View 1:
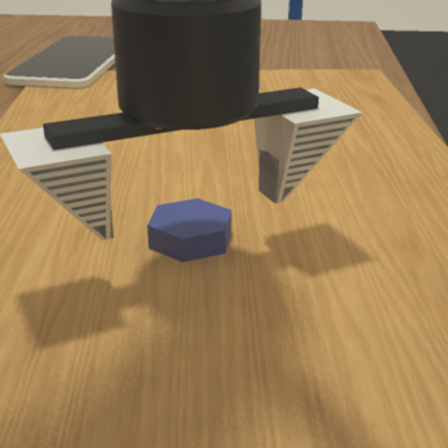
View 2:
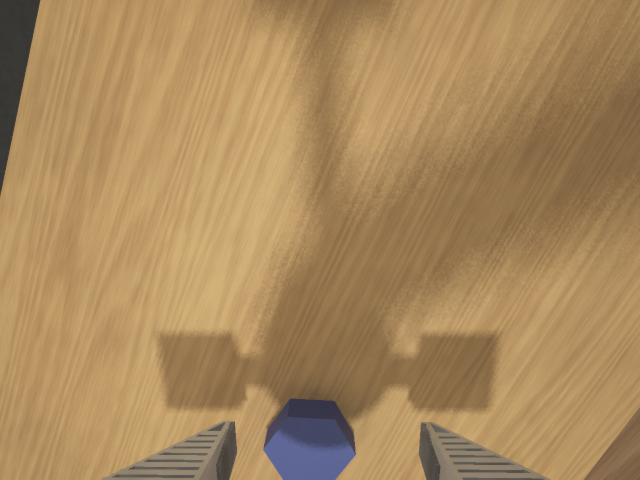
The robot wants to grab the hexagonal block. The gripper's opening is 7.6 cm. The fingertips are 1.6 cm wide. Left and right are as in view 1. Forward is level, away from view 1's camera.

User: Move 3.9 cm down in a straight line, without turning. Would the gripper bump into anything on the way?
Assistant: Yes
